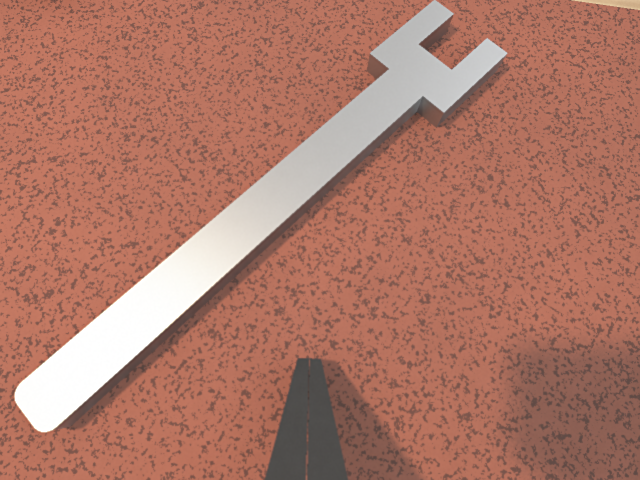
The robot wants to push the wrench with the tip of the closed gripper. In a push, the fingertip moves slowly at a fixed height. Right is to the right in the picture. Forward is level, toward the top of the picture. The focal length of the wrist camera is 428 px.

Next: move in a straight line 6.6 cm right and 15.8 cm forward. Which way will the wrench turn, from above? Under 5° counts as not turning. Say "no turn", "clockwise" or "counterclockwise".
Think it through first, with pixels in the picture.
The push goes from (309, 371) to (457, 9).
In the picture, it goes mostly up.
The center of mass is at (305, 177).
The push's line passes right of the center of mass.
Pushing up, right of the center of mass, turns it counterclockwise.
Answer: counterclockwise
